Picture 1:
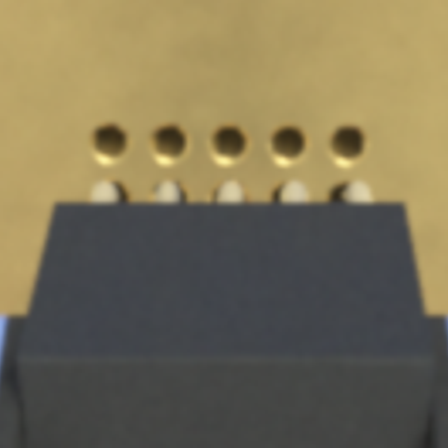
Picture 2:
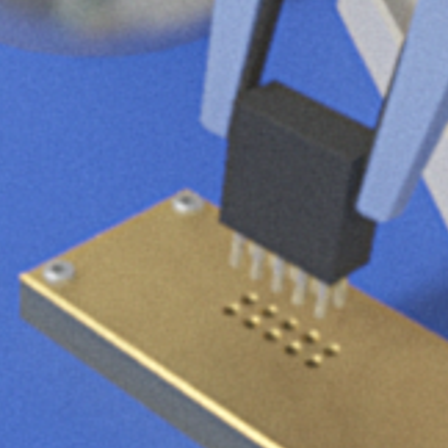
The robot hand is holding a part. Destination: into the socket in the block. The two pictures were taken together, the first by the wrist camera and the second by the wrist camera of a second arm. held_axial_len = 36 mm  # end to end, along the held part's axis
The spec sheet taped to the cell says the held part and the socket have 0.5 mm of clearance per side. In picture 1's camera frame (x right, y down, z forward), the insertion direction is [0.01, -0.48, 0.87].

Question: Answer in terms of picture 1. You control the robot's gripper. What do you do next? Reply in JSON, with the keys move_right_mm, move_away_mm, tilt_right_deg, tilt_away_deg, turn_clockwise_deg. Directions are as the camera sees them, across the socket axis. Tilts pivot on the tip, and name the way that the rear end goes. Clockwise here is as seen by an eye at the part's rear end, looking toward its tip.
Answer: {"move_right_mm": -0.3, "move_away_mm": -0.2, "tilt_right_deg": 0, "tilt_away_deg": 0, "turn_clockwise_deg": 1}
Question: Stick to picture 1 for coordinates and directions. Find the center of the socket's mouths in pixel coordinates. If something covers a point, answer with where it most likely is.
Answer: (228, 172)
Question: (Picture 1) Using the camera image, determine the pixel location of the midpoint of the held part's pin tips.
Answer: (231, 223)
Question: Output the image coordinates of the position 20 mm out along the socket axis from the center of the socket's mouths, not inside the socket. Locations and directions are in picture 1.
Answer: (226, 265)
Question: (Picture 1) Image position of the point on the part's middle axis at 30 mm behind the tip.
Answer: (226, 394)
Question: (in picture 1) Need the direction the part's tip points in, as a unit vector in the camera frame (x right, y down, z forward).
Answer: [0.01, -0.48, 0.87]
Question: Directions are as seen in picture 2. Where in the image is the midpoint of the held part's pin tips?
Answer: (286, 283)
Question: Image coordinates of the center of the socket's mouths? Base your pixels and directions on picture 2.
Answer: (279, 330)
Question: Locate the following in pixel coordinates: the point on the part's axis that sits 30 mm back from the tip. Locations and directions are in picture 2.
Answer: (307, 146)
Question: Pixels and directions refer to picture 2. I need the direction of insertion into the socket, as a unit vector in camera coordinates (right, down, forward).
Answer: [0.02, 0.79, 0.62]
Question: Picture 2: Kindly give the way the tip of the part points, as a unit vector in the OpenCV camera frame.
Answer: [0.02, 0.79, 0.62]
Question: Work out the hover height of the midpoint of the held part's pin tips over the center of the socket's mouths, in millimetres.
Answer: 10.9 mm
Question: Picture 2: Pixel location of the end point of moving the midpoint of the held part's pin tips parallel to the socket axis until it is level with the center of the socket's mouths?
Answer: (279, 328)
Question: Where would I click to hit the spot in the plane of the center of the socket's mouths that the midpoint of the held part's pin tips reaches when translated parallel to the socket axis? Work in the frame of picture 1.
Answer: (232, 175)
